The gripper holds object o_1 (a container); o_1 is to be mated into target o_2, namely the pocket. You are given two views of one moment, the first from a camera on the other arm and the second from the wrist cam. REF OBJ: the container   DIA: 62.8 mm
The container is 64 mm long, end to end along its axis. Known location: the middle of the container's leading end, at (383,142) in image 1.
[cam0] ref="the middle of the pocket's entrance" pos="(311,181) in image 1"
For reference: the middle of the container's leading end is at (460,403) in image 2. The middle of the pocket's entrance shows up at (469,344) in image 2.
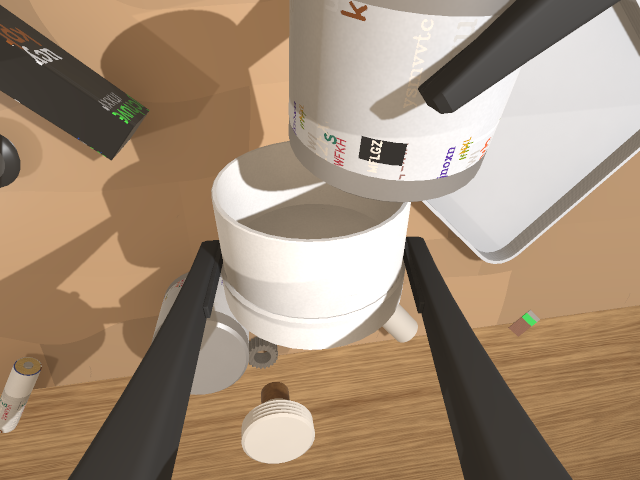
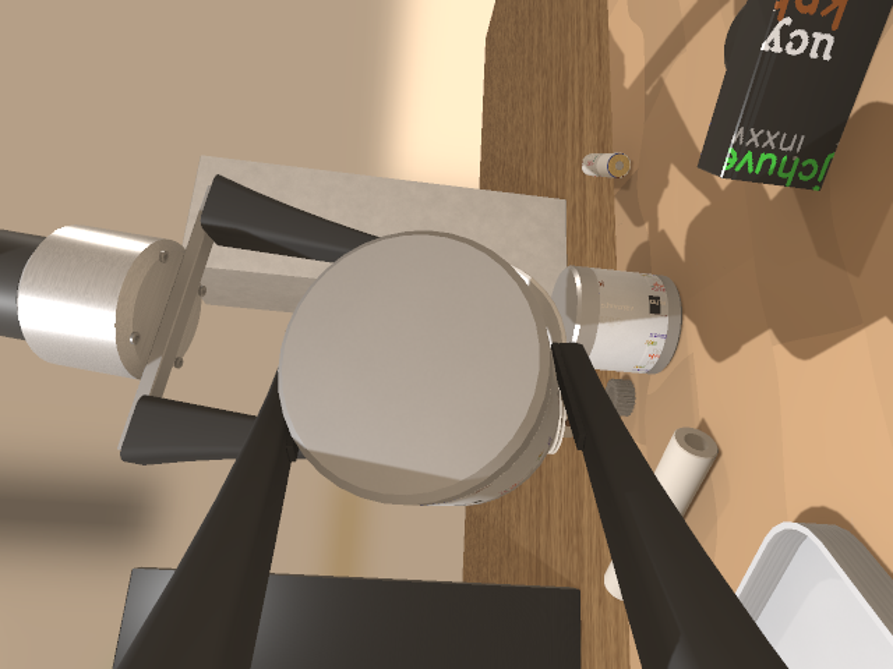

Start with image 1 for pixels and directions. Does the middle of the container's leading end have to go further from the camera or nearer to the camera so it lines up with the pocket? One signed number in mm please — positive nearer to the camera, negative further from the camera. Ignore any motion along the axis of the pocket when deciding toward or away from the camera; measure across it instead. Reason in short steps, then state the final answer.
Image 1: leading end at (383,142), pocket at (311,181)
Image 2: leading end at (460,403), pocket at (469,344)
Let g be the gap along the axis, d the offset away from image 1's camera, and s the offset to the right in image 1
s ≈ 23.8 mm
In image 1 it looks 12.5 mm out along the axis: 0.86 g + 0.5 d - 0.05 s = 12.5
In image 2 it looks -2.9 mm across the axis (right is positive): 0.96 d - 0.27 s = -2.9
Solving: g = 13.8 mm, d = 3.7 mm
Answer: 3.7

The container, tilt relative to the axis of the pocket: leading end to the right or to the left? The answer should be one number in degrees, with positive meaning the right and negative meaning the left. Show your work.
Leading end at (383,142)
30 mm back along its center line: (401,51)
If it were straight, that would be at (392,45)
The difference has a component of 7.9 px to the right
At about 3.55 px/mm, that's 7.9 / 3.55 = 2.2 mm
Its tail end leans asin(2.2 / 30) = 4° that way, so its leading end points to the left
Answer: -4

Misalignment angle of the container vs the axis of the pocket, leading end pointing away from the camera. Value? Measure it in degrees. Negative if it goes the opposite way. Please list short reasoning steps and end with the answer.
If it were straight, the container would be seen about 65° from end-on
It's seen about 56° from end-on
Its tail end leans 65 - 56 = 9° nearer to the camera, so its leading end points further from the camera
Answer: 9
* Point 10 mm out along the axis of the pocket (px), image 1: (311,155)
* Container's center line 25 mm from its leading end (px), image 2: (443,389)
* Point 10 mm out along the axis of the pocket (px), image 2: (468,335)
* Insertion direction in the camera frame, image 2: [0.04, 0.30, 0.95]
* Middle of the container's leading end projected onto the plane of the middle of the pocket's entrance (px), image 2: (461,411)
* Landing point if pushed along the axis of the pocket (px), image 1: (380,178)

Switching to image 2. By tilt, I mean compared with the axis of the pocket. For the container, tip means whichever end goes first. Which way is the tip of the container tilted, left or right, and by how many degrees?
Right, 10 degrees

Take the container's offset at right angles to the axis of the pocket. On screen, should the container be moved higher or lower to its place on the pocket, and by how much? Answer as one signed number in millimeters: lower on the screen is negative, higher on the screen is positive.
+23.9 mm

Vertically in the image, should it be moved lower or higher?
Higher
